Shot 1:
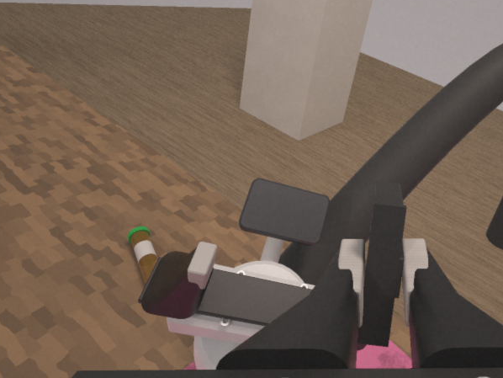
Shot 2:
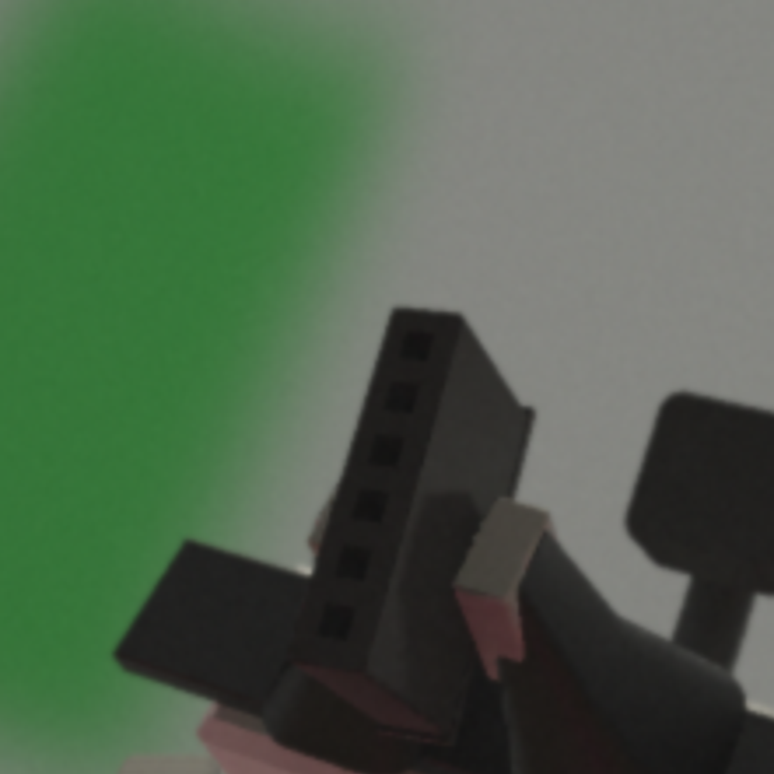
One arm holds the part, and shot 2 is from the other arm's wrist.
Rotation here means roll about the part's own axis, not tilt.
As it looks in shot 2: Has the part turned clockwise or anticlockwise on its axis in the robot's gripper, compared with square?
Anticlockwise
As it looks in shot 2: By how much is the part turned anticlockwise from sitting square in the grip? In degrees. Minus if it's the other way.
+7
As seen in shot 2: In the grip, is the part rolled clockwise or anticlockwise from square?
Anticlockwise
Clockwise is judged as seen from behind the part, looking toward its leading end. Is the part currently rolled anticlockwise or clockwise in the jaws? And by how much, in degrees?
7° clockwise
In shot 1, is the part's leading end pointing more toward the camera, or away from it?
Away
